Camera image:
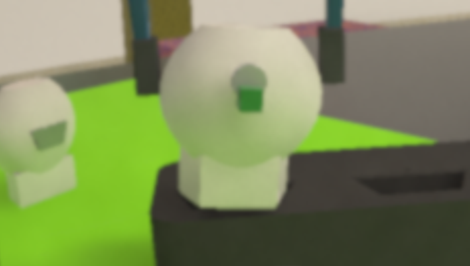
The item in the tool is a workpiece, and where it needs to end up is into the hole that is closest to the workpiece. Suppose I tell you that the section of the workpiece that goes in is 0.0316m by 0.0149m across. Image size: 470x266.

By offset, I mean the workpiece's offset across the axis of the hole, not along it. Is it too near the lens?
Yes
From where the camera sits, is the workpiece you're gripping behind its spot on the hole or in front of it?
In front
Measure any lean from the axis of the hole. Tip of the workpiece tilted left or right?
Left
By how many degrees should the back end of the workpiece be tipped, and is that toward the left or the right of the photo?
7°, toward the left.
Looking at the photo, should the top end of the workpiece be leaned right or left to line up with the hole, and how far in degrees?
Left, 7°
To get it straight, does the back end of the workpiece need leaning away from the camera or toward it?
Toward the camera
